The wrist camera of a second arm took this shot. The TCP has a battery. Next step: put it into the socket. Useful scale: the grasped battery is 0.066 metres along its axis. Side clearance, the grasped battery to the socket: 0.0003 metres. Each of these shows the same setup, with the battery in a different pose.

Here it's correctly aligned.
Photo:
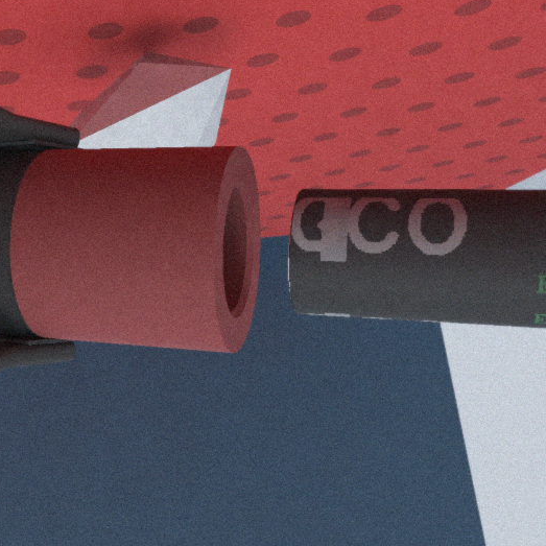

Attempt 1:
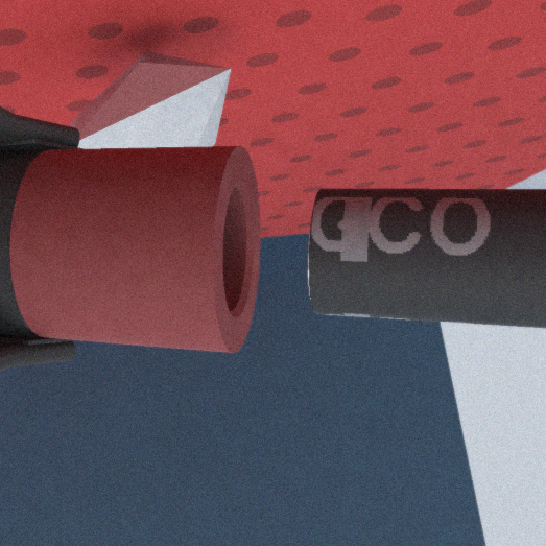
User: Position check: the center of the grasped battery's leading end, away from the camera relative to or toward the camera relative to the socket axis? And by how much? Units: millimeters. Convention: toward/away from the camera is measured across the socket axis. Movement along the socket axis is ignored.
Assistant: 0.0 mm
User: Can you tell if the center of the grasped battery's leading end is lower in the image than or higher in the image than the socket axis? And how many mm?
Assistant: 0.1 mm higher

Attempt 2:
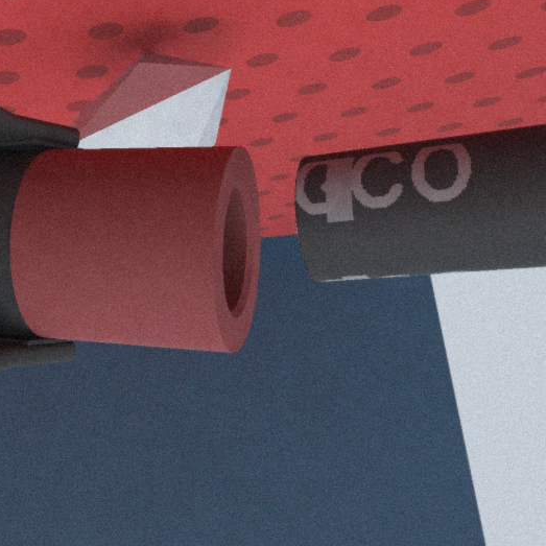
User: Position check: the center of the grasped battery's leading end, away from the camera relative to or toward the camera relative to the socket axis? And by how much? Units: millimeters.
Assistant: 0.7 mm toward
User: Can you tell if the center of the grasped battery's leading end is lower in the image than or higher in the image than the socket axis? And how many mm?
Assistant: 4.7 mm higher

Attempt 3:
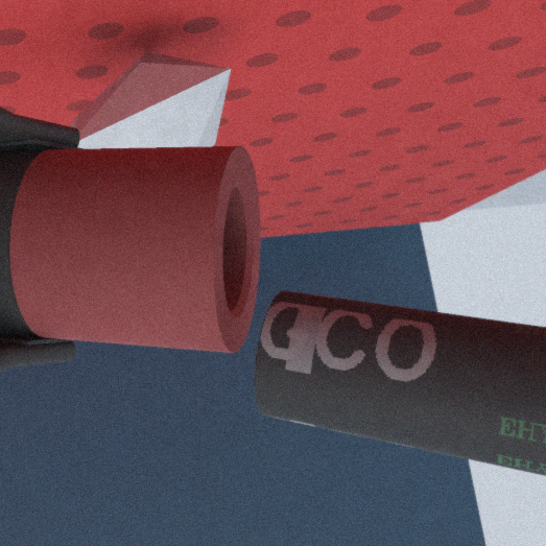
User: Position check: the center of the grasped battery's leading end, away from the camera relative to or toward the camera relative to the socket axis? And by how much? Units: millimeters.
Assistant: 2.6 mm toward
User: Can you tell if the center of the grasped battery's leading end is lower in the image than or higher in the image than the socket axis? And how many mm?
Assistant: 14.9 mm lower

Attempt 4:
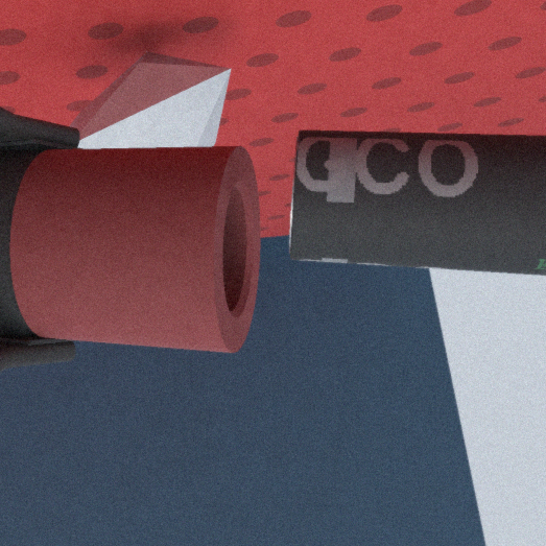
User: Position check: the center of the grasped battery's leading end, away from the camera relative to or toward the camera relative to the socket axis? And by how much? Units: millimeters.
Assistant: 5.3 mm toward
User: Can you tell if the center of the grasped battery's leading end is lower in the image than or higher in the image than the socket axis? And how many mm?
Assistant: 8.1 mm higher

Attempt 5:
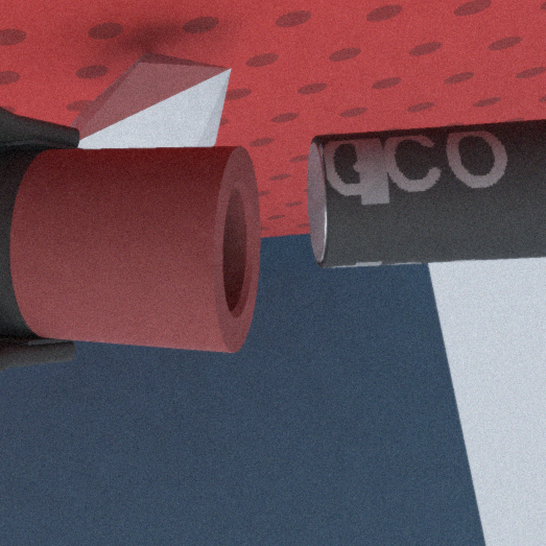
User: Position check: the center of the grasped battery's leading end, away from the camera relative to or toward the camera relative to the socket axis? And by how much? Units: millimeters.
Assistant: 7.0 mm toward
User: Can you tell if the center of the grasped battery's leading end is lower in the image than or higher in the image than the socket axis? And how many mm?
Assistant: 7.0 mm higher

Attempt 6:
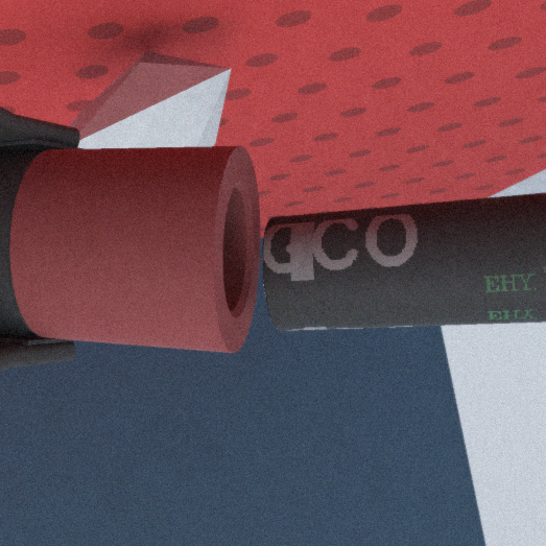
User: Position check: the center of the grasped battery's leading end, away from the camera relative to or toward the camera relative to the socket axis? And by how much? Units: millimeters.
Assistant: 11.4 mm away
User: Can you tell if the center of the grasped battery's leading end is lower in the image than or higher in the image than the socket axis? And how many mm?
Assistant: 3.6 mm lower

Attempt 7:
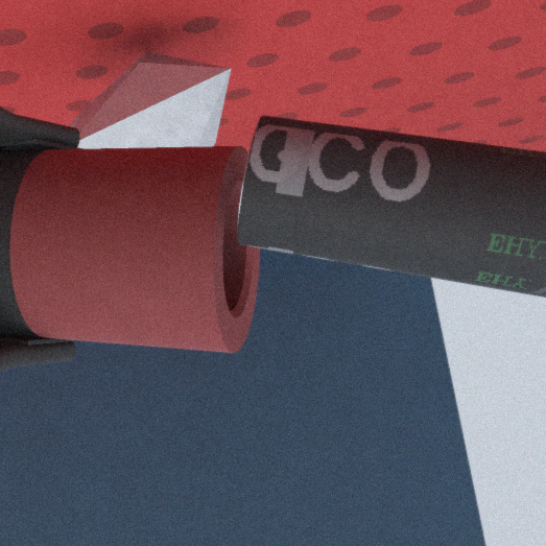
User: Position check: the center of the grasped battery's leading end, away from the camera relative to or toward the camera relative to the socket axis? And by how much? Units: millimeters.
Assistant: 8.2 mm toward
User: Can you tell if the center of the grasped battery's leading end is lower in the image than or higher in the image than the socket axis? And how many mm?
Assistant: 10.1 mm higher
